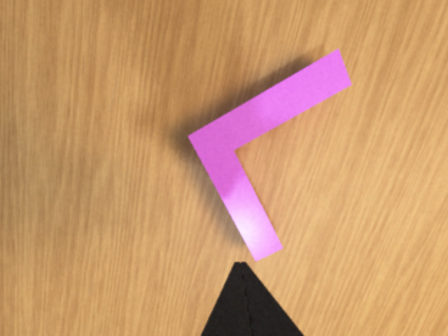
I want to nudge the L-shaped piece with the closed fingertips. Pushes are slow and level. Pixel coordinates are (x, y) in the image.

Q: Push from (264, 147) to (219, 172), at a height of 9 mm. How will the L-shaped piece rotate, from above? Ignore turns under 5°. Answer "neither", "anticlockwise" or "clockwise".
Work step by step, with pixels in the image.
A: In the image, it goes mostly left.
The center of mass is at (254, 154).
The push's line passes through the center of mass.
Pushing left, through the center of mass, slides it with almost no turn.
Answer: neither
